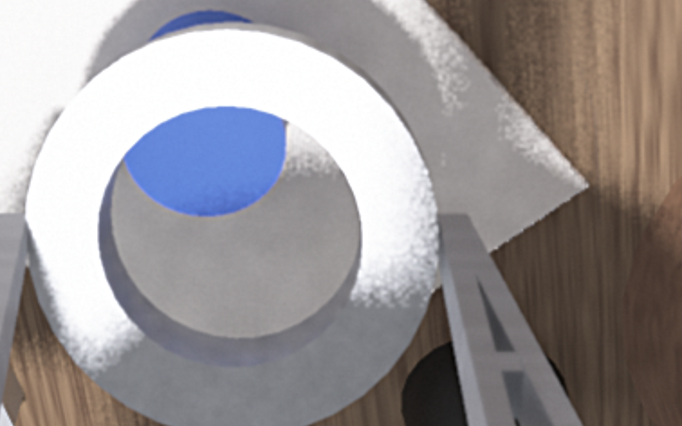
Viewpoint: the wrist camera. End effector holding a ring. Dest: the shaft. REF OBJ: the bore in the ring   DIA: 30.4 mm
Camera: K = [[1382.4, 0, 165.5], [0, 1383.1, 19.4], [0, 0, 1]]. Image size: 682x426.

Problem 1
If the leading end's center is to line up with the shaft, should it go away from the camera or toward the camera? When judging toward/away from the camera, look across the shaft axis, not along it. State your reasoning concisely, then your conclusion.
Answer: Leading end at x=235, y=215, shaft at x=203, y=145
Gap along the axis ≈ 7.0 mm
Pushed straight on, it lands at x=237, y=186
Its miss has a component of 37.8 px away from the camera
Scale that way ≈ 7.06 px/mm
Offset = 37.8 / 7.06 = 5.4 mm
Final answer: toward

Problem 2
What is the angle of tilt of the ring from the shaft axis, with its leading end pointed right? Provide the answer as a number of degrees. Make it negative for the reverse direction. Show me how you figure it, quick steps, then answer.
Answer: Leading end at x=235, y=215
10 mm back along its center line: x=228, y=236
If it were straight, that would be at x=232, y=260
The difference has a component of 5.8 px left
At about 8.8 px/mm, that's 5.8 / 8.8 = 0.7 mm
Its tail end leans asin(0.7 / 10) = 4° that way, so its leading end points right
Final answer: 4

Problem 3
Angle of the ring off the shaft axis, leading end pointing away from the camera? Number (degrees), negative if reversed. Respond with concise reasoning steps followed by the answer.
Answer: Leading end at x=235, y=215
10 mm back along its center line: x=228, y=236
If it were straight, that would be at x=232, y=260
The difference has a component of 21.9 px toward the camera
At about 7.54 px/mm, that's 21.9 / 7.54 = 2.9 mm
Its tail end leans asin(2.9 / 10) = 17° that way, so its leading end points away from the camera
Final answer: 17
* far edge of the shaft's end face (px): x=197, y=216
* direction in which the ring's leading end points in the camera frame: [0.12, -0.10, 0.99]
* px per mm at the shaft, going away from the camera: 7.1
